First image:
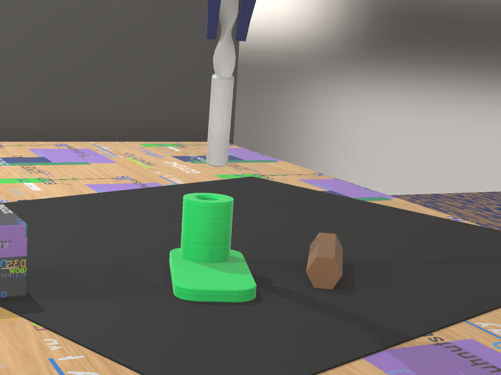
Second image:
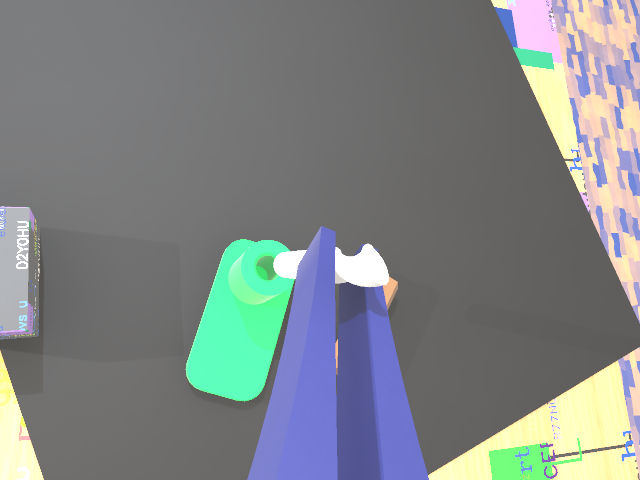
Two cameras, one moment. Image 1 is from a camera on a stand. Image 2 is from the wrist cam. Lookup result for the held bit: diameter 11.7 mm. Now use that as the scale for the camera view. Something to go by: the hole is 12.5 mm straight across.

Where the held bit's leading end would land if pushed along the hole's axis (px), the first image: (214,198)
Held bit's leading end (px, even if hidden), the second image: (285,264)
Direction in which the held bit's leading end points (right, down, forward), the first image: [-0.08, 0.92, 0.37]
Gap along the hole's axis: 19 mm
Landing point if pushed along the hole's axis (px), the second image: (274,272)
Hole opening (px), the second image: (269,267)

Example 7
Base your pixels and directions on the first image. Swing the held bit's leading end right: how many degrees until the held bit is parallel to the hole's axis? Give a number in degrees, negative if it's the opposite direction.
0.8

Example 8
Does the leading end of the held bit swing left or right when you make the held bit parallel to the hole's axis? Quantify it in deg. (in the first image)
Right, 0.8°
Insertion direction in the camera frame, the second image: [-0.33, 0.23, 0.91]
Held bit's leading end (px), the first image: (216,163)

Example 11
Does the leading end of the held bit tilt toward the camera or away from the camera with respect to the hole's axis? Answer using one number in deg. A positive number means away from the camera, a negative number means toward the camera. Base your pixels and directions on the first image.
11.8
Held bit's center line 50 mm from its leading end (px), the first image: (223,74)

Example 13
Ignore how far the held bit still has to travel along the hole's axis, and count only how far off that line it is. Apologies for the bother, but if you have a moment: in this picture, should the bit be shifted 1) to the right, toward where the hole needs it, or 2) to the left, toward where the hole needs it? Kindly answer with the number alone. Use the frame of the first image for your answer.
2
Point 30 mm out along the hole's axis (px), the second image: (286,254)

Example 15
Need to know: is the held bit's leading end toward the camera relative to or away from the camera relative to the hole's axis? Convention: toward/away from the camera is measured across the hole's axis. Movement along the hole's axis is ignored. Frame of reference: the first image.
Toward
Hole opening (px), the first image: (208,197)
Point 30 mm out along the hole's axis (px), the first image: (211,143)
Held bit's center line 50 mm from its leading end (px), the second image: (314,265)
